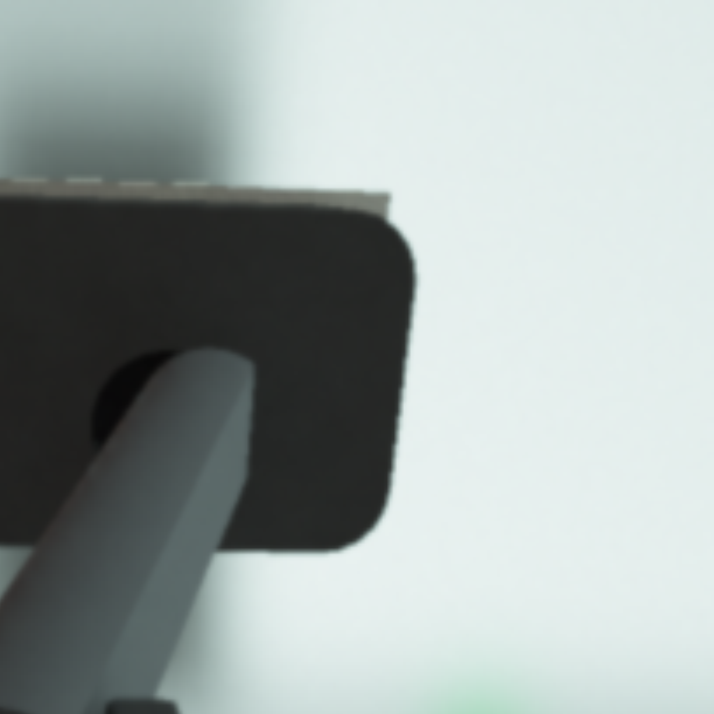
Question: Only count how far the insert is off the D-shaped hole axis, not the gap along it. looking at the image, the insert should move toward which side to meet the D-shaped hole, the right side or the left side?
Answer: the left side

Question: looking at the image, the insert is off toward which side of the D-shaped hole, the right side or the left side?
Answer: the right side

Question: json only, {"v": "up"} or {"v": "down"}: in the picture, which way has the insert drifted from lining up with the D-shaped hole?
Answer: {"v": "up"}

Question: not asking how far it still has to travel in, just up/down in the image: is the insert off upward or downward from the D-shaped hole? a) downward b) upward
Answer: b

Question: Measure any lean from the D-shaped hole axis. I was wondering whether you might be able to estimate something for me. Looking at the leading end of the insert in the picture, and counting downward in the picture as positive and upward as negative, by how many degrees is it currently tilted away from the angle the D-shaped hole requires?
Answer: -9°

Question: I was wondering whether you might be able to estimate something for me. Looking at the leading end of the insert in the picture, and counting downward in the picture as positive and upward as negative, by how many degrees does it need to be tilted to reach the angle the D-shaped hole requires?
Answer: +9°

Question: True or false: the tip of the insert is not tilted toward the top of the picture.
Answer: False

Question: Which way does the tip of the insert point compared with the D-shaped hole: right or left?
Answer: Right
